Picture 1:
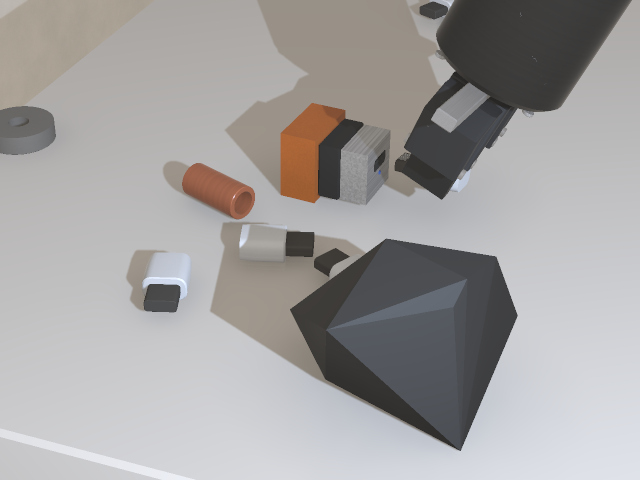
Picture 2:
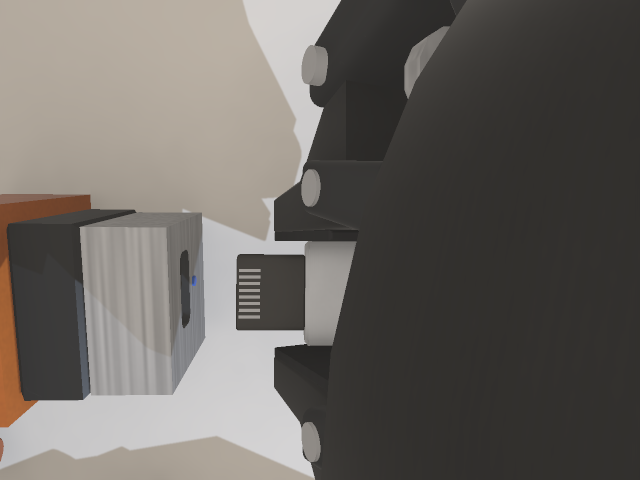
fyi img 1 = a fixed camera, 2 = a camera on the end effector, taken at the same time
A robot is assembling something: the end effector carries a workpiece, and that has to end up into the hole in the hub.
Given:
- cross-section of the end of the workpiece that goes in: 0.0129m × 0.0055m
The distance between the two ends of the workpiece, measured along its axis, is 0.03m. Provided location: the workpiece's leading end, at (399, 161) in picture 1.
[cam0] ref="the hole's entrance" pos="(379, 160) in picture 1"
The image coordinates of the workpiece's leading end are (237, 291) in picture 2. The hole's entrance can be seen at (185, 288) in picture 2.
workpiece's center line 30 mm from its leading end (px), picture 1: (463, 177)
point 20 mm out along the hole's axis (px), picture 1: (421, 170)
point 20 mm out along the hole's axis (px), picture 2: (299, 288)
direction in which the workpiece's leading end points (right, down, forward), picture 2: [-1.00, -0.01, -0.07]
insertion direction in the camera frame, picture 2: [-1.00, -0.01, -0.05]
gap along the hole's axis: 9.5 mm
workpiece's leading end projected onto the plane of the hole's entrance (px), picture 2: (182, 291)
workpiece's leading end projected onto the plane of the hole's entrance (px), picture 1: (379, 156)
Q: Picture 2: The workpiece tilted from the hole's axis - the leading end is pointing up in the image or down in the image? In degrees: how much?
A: 0°
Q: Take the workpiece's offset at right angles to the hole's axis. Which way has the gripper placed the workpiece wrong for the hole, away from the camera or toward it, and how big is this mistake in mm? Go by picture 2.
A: Toward the camera, 2.0 mm.
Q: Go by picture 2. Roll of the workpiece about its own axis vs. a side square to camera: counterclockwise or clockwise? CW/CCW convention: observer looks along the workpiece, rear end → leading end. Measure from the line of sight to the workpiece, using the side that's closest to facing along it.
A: counterclockwise
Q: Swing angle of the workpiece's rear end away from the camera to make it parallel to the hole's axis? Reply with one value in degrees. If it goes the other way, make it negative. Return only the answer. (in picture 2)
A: -1
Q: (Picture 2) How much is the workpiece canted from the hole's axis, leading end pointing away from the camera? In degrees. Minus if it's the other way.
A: -1
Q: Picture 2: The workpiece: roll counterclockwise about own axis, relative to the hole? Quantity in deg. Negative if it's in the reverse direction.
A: -9
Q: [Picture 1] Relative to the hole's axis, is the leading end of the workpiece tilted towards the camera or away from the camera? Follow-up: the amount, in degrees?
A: 0°
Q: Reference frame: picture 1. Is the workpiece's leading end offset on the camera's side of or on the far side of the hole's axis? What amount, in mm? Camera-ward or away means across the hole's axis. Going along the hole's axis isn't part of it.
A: camera's side, 1.0 mm
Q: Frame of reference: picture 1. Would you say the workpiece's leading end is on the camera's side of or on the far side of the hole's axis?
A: camera's side
